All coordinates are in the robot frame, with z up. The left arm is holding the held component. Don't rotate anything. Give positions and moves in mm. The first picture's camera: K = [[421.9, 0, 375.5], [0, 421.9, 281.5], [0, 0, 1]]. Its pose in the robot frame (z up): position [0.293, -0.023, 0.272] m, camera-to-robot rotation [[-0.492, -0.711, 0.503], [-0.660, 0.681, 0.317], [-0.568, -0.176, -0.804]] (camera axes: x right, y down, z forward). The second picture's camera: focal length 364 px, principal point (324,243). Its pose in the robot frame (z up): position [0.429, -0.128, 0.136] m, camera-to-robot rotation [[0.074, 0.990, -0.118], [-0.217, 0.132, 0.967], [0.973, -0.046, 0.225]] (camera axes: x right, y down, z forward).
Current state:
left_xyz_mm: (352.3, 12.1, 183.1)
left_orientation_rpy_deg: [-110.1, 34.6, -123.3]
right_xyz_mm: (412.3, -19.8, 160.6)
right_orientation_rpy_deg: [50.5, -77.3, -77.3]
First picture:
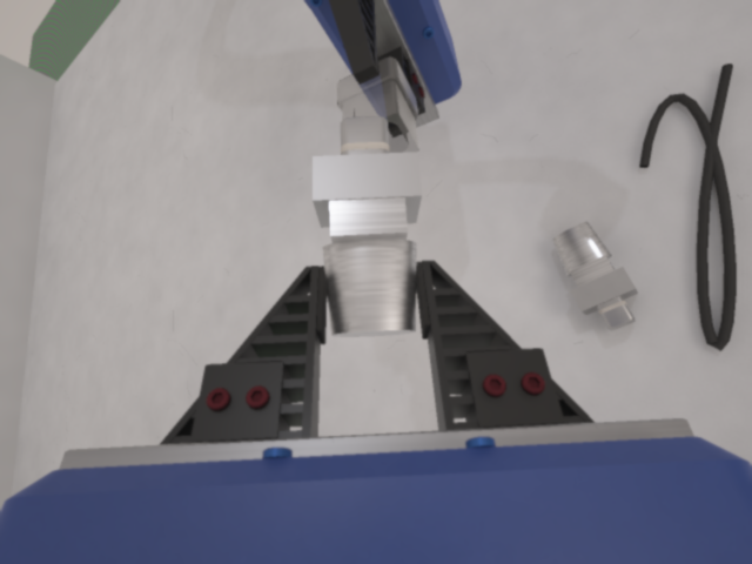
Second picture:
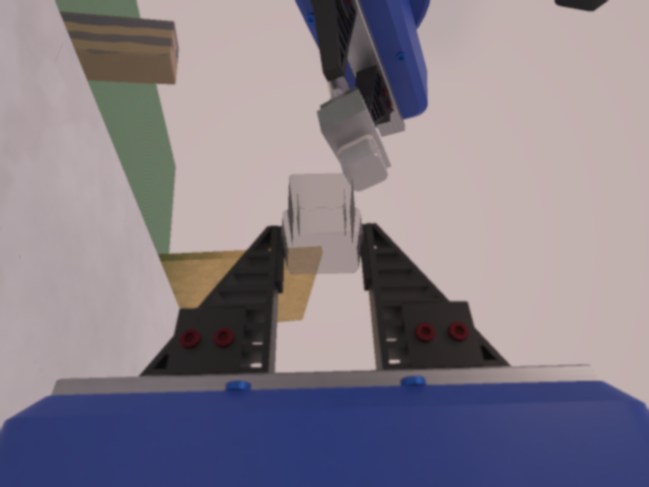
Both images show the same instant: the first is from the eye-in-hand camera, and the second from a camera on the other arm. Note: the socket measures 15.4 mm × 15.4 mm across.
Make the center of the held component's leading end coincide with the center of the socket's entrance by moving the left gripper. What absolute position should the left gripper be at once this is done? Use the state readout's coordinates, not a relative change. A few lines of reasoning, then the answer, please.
Now at (352.3, 12.1, 183.1)
Move by (7.0, 0.4, -16.6)
x: 352.3 + 7.0 = 359.3
y: 12.1 + 0.4 = 12.5
z: 183.1 - 16.6 = 166.5
So: (359.3, 12.5, 166.5)
